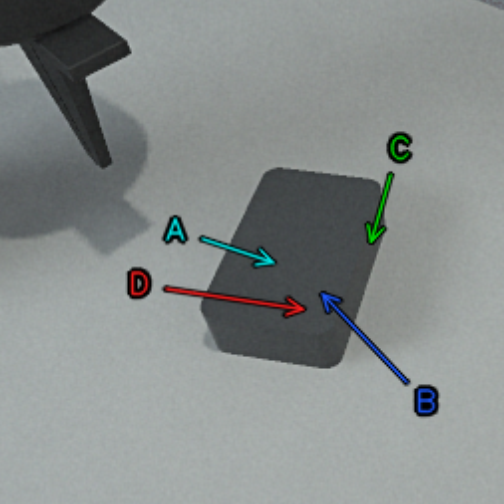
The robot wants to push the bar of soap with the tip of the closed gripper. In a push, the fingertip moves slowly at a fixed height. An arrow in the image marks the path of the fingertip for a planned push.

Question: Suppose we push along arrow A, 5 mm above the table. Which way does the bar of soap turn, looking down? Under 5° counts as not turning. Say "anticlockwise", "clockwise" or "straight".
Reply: straight

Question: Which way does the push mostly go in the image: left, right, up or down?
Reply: right

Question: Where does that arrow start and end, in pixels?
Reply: From (201, 238) to (272, 262)
